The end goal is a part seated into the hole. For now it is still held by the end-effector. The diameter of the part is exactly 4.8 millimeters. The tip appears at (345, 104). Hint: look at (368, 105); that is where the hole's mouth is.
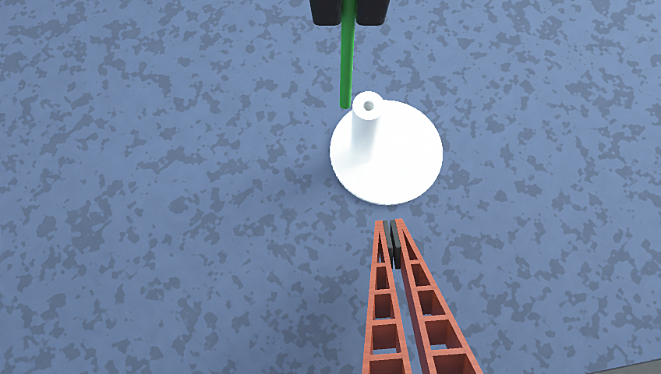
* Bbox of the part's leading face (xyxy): [339, 100, 350, 109]
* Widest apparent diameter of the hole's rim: 11 px
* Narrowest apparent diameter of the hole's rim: 10 px
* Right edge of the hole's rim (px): (374, 105)
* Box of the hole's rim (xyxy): [363, 100, 374, 110]
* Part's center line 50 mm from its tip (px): (348, 6)
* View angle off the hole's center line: 28°
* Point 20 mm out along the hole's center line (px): (371, 82)
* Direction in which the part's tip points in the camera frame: [0.01, 0.51, 0.86]
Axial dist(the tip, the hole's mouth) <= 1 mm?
No
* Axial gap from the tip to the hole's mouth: 13.2 mm
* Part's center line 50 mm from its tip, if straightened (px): (348, 32)
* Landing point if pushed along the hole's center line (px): (344, 118)
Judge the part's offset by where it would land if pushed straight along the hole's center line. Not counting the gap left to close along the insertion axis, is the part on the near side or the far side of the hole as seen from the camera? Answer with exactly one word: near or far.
near
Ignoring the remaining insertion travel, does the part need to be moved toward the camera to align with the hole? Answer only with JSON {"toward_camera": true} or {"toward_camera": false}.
{"toward_camera": false}
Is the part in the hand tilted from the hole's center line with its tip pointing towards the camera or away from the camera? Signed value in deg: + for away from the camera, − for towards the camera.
-13
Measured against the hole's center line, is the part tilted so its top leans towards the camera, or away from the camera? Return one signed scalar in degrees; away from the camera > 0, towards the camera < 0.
+13
